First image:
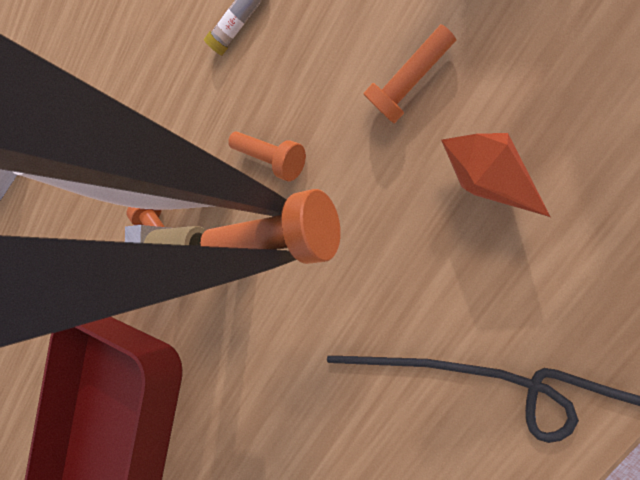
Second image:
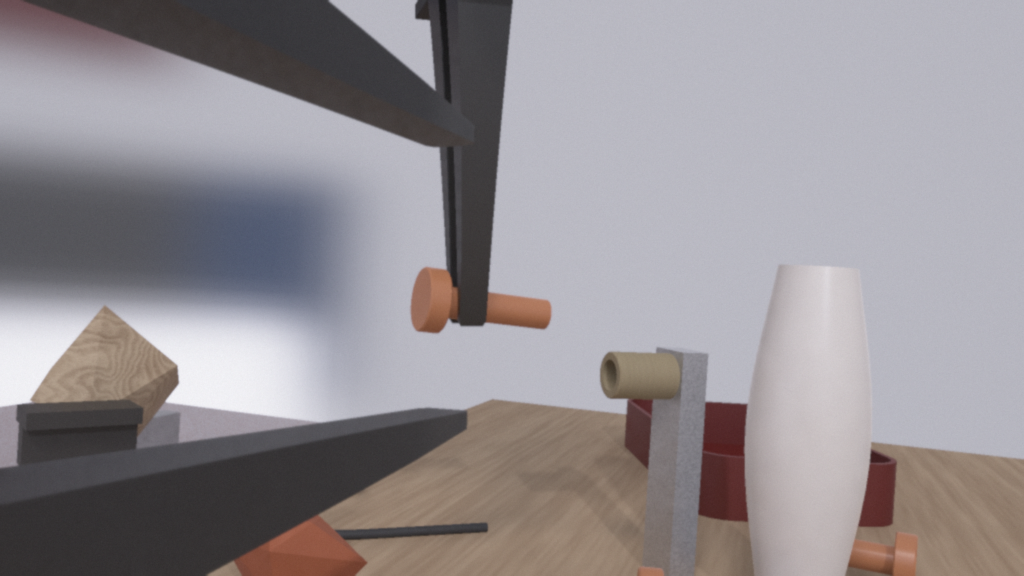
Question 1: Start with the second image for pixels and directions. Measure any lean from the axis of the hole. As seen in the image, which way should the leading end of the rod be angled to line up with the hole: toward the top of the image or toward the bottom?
top
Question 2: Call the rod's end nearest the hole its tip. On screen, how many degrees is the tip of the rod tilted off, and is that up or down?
4°, down
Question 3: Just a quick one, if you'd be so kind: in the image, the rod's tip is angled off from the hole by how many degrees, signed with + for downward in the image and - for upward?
+4°
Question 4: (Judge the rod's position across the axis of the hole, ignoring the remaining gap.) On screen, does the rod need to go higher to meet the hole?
No
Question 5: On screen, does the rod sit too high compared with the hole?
Yes
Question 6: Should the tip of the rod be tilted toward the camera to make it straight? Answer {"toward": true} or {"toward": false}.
{"toward": true}
